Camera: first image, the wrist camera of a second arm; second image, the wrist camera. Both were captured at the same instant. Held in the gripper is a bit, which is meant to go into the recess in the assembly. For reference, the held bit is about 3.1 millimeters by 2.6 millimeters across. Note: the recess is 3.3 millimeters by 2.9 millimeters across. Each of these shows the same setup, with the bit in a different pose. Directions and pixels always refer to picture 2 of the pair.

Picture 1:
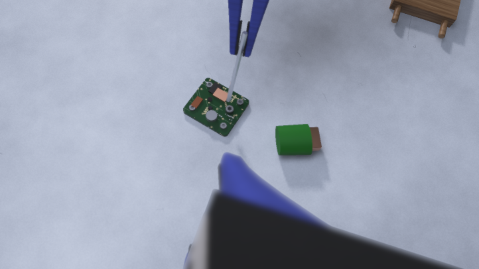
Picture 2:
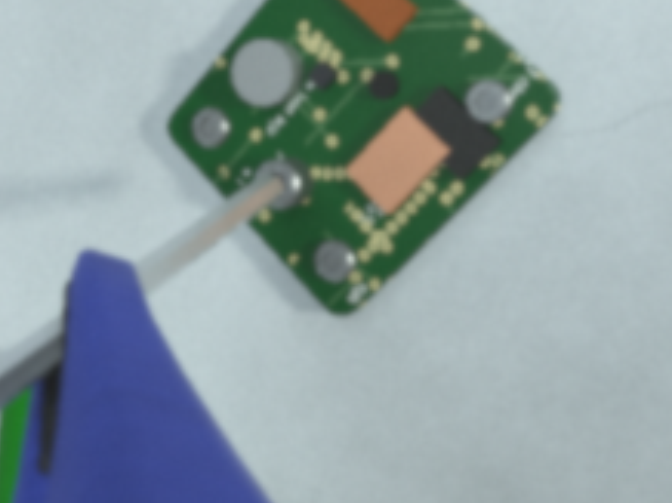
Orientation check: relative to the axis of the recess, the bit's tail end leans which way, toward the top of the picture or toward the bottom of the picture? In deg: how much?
down, 9°
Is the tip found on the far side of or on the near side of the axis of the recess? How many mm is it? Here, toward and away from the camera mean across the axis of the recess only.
near side, 2.8 mm
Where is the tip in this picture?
(271, 186)

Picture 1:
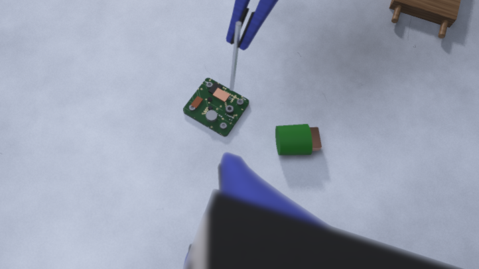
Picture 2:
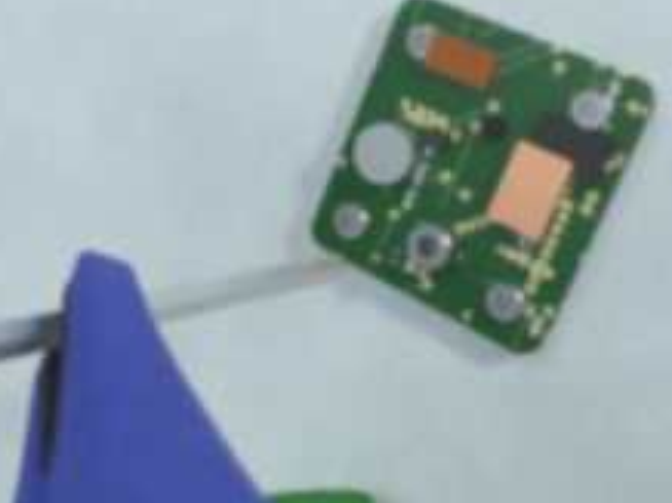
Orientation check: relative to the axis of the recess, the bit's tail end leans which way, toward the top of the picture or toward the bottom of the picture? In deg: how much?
0°
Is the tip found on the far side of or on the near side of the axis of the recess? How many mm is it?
0.0 mm
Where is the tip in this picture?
(336, 267)

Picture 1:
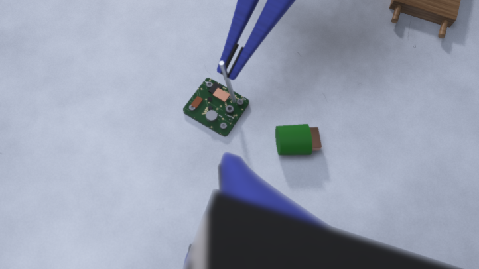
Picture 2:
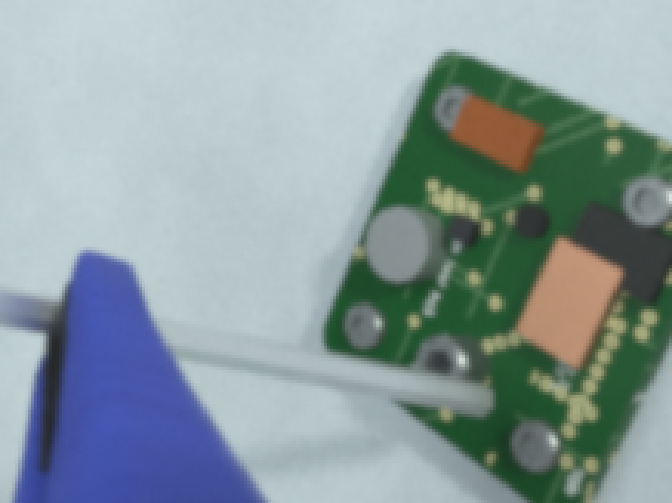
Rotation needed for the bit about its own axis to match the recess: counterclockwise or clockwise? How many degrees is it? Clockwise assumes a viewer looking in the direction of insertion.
counterclockwise, 24°
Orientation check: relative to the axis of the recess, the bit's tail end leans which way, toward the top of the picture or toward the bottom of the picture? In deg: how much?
up, 10°
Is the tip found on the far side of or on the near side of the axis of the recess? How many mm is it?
near side, 5.0 mm
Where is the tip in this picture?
(483, 400)

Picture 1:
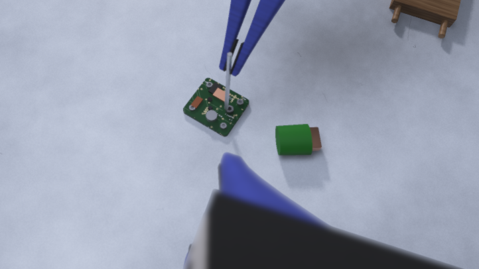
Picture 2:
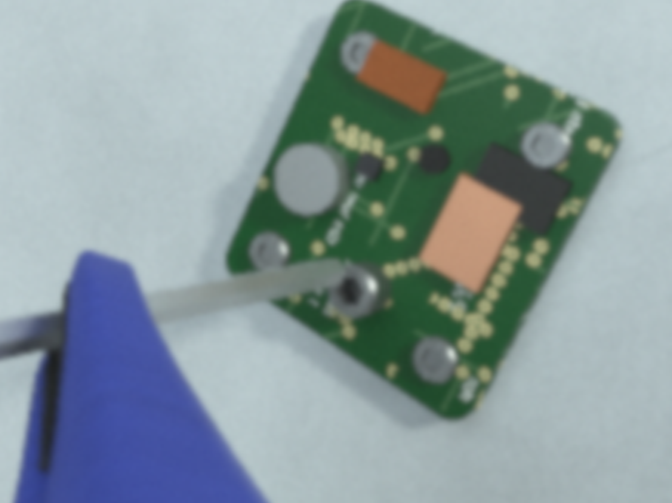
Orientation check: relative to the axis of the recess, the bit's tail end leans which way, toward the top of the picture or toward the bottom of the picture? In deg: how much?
up, 1°
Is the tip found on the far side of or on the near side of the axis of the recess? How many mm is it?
far side, 0.2 mm
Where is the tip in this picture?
(333, 271)
